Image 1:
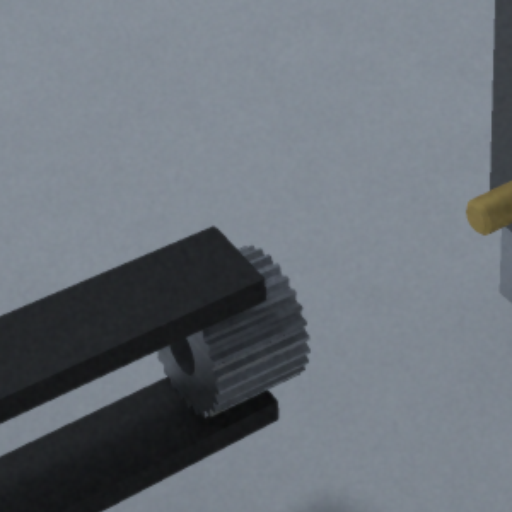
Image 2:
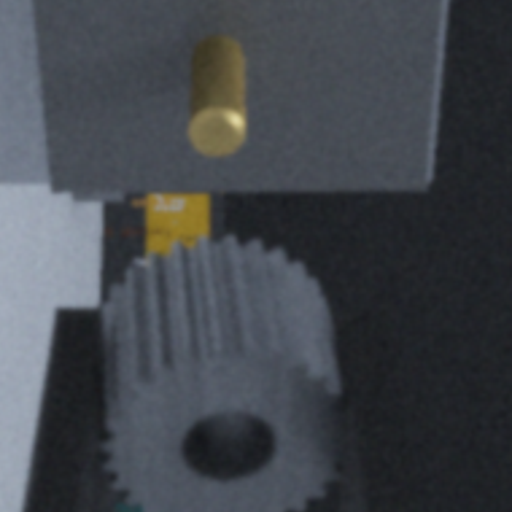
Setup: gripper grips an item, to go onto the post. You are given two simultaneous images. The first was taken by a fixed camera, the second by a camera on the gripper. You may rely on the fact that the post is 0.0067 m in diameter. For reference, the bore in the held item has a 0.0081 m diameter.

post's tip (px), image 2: (217, 135)
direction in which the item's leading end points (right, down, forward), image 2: [-0.09, -0.60, 0.79]
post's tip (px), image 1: (475, 219)
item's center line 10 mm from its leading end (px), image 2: (222, 400)
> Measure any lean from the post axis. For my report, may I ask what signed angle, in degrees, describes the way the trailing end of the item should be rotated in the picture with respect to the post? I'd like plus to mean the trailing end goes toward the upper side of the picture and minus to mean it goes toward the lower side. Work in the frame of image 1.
-2°
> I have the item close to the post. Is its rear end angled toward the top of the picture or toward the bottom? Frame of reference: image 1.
Top
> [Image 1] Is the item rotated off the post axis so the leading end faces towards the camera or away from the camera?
away
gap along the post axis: 39.1 mm
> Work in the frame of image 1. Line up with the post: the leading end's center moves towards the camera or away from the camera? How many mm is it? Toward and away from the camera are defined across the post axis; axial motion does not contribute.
1.0 mm towards
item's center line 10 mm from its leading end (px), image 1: (214, 335)
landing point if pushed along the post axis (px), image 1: (470, 216)
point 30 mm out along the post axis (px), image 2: (215, 283)
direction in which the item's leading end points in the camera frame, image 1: [0.77, -0.30, 0.56]
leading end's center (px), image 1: (271, 310)
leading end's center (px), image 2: (213, 328)
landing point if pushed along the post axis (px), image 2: (215, 126)
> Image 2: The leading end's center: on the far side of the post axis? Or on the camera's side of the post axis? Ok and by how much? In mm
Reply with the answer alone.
1.3 mm to the camera's side
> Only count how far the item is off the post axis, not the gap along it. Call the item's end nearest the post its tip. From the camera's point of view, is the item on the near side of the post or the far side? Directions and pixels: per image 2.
The near side.
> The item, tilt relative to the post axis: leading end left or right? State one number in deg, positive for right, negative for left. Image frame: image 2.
-5
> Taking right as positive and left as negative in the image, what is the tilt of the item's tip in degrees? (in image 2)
-5°
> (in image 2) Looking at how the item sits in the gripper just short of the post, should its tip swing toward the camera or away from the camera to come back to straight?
Its tip should swing 2° away from the camera.
